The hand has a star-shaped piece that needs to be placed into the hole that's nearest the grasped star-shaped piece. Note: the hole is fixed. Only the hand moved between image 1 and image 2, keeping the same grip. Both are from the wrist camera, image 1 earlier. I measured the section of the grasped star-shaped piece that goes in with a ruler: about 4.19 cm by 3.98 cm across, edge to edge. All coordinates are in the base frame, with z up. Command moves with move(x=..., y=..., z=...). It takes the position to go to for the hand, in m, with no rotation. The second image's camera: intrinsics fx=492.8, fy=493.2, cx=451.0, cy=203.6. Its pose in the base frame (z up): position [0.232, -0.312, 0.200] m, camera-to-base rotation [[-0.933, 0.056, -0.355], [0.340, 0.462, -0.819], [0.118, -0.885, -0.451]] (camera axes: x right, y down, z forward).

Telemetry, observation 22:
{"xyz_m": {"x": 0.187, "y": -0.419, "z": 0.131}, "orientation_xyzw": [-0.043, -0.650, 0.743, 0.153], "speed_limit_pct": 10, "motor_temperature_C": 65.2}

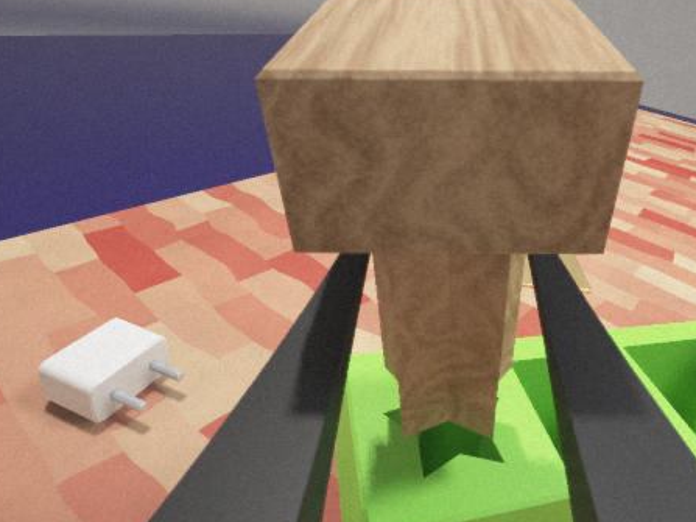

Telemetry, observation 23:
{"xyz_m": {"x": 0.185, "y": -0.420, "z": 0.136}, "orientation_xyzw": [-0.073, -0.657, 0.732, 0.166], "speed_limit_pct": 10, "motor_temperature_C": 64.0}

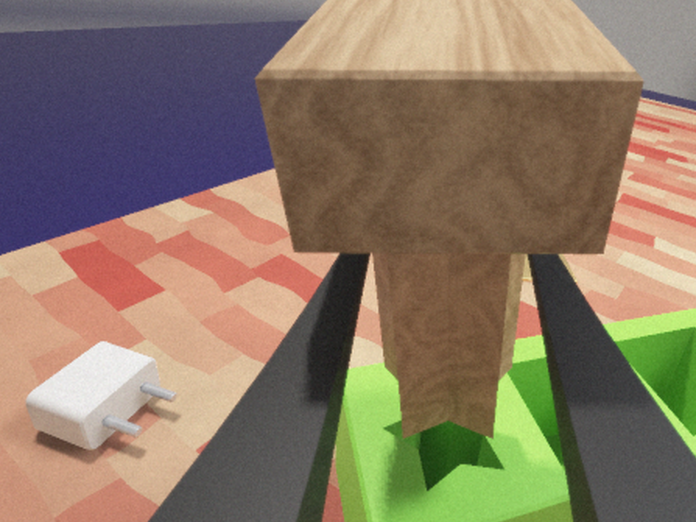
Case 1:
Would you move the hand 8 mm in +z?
move(x=0.185, y=-0.420, z=0.144)
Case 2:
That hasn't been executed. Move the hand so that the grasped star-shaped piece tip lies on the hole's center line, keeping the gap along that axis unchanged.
move(x=0.183, y=-0.420, z=0.136)
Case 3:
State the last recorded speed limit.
10%
